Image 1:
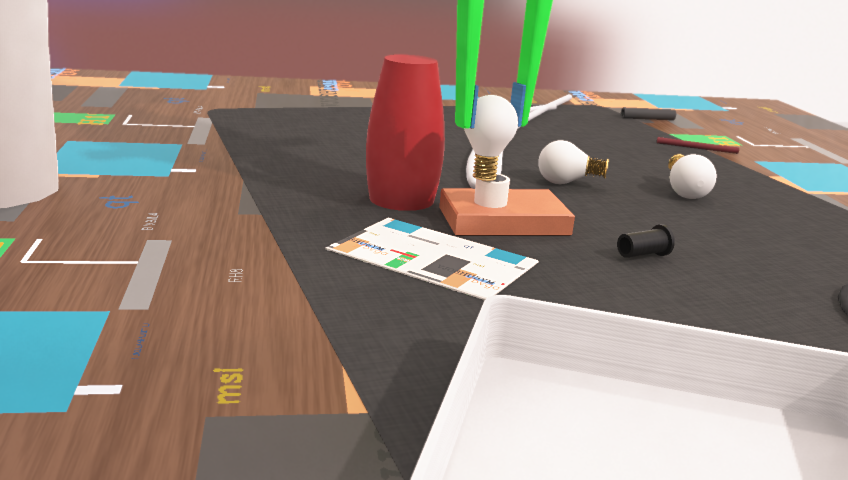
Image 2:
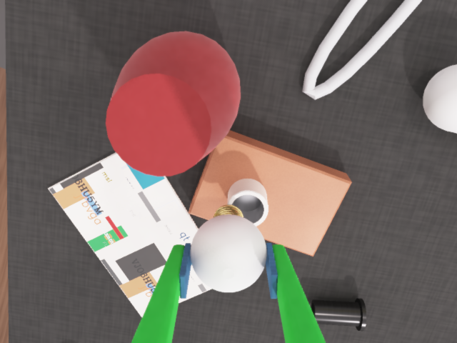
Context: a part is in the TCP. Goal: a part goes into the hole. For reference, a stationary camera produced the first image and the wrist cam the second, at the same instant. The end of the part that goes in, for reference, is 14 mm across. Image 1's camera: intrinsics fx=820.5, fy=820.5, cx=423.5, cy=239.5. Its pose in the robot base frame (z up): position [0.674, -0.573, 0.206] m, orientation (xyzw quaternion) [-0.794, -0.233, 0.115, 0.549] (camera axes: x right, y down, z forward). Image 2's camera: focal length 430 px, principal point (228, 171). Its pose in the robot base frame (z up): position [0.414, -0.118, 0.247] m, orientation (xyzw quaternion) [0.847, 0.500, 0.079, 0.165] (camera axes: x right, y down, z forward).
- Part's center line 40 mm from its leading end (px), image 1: (492, 107)
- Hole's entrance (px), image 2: (247, 209)

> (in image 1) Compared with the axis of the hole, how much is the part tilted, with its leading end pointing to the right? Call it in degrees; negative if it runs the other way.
0
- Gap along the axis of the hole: 1.8 mm
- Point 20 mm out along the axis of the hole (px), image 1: (496, 143)
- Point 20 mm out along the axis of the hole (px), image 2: (248, 230)
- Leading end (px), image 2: (228, 217)
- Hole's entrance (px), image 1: (493, 177)

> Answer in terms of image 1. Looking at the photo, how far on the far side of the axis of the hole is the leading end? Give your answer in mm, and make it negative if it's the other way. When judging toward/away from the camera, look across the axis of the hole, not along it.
-7.9

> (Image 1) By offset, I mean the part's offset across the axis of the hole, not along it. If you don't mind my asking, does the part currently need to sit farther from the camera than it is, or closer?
farther
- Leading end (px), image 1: (484, 177)
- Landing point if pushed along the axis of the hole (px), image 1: (483, 180)
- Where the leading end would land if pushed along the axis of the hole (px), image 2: (228, 215)

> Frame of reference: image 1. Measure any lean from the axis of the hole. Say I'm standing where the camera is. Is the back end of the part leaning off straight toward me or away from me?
Away

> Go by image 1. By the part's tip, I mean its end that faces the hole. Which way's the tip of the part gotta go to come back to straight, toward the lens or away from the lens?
Away
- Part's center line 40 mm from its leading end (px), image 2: (228, 264)
